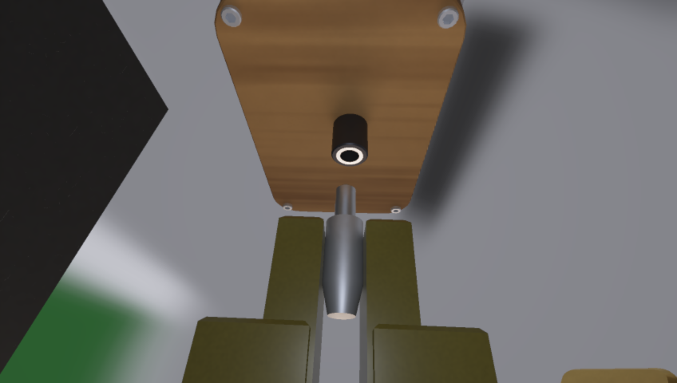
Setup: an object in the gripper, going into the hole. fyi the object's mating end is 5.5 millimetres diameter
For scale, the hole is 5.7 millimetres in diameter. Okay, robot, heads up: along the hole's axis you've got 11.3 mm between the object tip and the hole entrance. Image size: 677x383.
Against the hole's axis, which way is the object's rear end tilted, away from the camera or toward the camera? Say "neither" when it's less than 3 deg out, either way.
neither
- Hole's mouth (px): x=349, y=156
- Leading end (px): x=345, y=187
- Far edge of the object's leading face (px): x=345, y=191
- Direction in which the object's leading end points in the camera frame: [0.04, -0.83, 0.55]
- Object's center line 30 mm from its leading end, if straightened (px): x=342, y=298
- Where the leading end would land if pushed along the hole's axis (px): x=346, y=156
